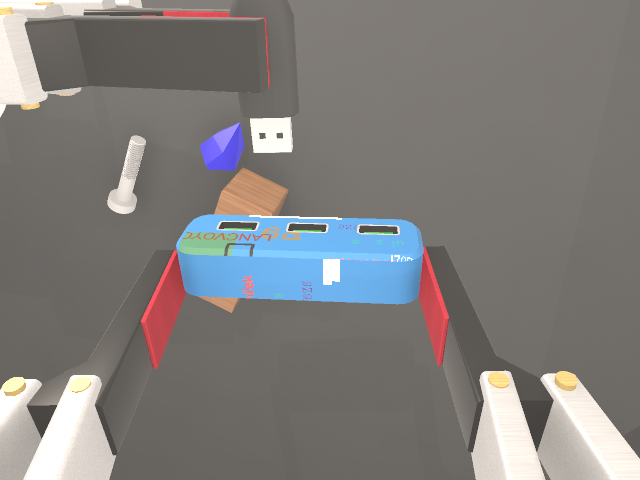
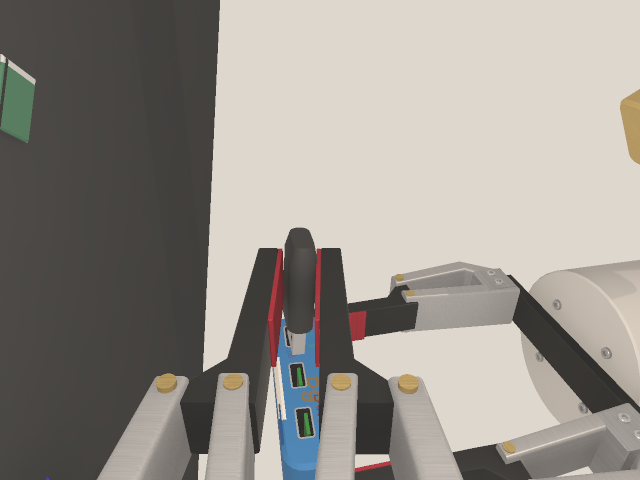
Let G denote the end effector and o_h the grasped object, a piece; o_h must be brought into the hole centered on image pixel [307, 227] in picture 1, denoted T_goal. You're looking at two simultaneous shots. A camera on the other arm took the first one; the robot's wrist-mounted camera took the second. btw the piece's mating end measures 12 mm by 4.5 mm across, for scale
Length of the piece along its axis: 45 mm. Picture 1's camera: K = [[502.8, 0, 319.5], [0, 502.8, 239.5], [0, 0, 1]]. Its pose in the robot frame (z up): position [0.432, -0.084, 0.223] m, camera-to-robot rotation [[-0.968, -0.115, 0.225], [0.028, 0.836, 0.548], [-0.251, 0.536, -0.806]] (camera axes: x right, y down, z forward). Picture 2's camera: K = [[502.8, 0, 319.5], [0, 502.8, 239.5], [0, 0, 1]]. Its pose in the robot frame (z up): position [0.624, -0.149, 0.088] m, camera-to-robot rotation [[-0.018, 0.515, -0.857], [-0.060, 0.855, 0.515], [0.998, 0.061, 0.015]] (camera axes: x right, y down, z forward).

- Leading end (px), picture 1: (273, 150)
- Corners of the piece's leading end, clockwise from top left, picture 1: (255, 147), (292, 146), (291, 152), (253, 153)
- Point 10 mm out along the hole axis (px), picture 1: (306, 201)
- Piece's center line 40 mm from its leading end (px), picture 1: (261, 12)
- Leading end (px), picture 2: (295, 343)
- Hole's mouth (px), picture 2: (297, 375)
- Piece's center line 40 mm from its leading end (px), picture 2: (300, 251)
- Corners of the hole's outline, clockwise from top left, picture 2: (289, 364), (302, 363), (305, 386), (292, 387)
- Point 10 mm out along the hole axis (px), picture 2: (297, 357)
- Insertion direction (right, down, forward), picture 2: [-0.01, 0.86, 0.52]
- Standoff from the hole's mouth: 27 mm
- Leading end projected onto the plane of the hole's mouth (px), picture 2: (296, 394)
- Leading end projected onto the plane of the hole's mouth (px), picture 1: (278, 224)
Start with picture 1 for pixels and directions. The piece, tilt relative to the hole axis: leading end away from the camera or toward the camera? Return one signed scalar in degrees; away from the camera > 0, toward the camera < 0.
3
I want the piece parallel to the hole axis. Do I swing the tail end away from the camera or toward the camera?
Away
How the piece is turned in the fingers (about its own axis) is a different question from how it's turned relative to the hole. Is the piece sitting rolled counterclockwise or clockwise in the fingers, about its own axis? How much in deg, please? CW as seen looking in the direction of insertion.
Counterclockwise, 12°
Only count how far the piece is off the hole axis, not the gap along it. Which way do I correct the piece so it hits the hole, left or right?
right
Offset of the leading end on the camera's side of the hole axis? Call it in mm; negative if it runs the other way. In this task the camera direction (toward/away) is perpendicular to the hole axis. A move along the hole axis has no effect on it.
-3
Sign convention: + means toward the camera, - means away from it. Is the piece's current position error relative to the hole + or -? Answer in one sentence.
The error is -.
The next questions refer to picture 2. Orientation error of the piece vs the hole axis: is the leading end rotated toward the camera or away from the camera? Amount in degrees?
0°
